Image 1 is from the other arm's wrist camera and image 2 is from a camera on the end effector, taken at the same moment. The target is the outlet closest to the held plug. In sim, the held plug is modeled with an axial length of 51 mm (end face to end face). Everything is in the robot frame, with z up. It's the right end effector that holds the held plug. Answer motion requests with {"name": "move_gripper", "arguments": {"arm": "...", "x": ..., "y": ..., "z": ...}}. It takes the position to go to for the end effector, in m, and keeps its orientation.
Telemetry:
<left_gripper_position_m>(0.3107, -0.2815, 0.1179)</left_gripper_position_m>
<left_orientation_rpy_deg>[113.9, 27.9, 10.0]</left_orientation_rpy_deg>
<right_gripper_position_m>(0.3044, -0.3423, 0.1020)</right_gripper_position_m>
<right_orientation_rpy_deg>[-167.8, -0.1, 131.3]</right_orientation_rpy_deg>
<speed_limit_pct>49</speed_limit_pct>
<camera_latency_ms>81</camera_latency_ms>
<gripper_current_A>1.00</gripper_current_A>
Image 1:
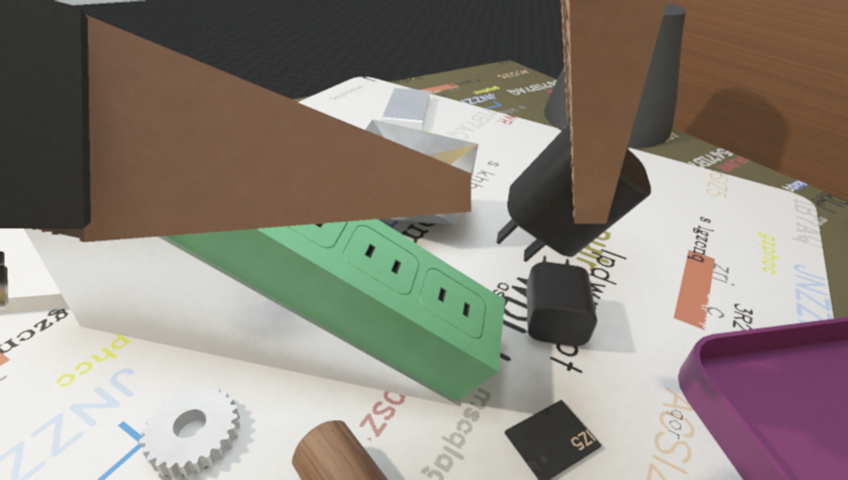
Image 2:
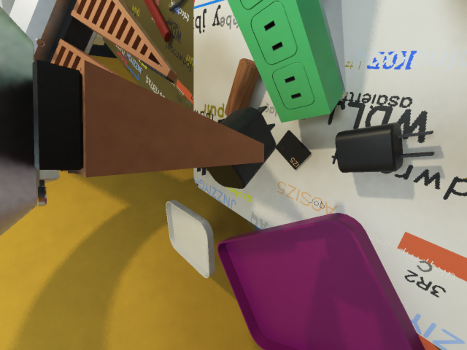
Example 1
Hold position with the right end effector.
{"name": "move_gripper", "arguments": {"arm": "right", "x": 0.3044, "y": -0.3423, "z": 0.1020}}
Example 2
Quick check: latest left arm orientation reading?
[113.9, 27.9, 10.0]
